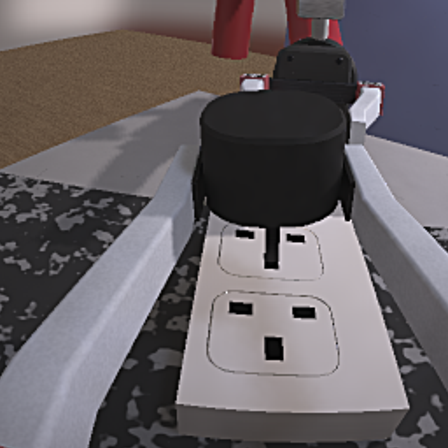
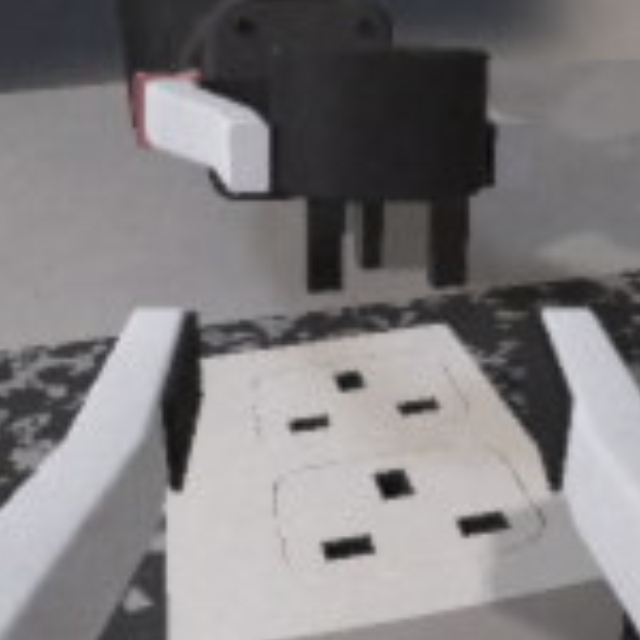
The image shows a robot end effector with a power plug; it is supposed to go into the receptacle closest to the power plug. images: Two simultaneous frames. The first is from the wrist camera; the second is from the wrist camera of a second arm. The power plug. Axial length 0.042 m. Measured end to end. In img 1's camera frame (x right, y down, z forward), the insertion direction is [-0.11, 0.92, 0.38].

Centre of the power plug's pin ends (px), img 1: (271, 237)
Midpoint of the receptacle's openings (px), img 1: (273, 331)
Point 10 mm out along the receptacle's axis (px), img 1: (277, 310)
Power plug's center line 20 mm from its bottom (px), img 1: (272, 182)
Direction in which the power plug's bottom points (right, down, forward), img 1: [0.00, 0.90, 0.44]
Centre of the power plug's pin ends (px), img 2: (375, 275)
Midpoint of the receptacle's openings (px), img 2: (355, 395)
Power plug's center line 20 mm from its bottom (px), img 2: (377, 168)
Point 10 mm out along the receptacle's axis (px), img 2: (351, 351)
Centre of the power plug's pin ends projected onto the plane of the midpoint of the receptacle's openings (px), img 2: (386, 417)
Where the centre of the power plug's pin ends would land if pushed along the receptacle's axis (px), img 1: (261, 304)
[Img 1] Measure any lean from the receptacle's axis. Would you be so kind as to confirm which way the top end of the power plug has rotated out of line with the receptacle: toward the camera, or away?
Toward
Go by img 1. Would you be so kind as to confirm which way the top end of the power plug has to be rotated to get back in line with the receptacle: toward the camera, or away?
Away
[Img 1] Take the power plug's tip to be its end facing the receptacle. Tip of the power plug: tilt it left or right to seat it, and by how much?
Left by 5.8°
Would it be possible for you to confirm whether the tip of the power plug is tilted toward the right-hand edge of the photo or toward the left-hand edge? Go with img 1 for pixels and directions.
It is tilted toward the right-hand edge.
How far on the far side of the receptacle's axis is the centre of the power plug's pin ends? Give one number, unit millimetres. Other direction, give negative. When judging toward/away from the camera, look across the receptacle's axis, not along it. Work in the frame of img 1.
+11.5
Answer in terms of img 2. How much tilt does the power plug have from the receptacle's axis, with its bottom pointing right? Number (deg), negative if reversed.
-5.7
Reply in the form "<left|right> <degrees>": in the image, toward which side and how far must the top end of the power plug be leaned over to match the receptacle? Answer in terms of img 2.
left 5.7
